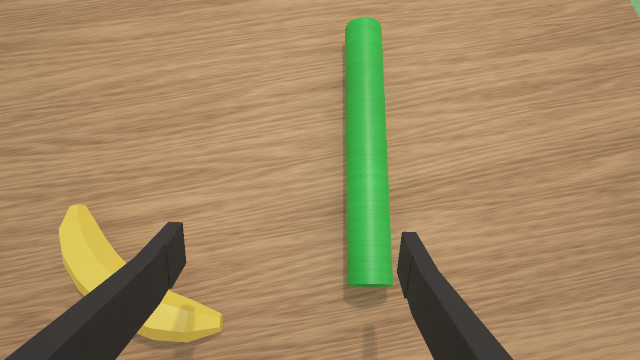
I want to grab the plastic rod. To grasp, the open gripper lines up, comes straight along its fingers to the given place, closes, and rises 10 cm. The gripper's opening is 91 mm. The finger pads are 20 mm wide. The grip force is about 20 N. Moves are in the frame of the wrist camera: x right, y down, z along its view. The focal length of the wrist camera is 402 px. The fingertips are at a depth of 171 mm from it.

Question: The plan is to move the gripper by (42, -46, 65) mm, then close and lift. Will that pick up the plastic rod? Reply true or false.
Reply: false

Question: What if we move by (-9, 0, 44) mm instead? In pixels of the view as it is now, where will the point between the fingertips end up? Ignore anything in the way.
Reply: (280, 233)

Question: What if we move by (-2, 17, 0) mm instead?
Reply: (288, 287)

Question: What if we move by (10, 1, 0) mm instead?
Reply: (316, 249)

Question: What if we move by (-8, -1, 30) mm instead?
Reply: (280, 234)

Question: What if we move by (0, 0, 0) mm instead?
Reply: (292, 246)

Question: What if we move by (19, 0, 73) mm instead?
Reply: (331, 227)

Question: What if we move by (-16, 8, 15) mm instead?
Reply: (260, 260)

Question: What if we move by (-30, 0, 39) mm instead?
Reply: (239, 235)
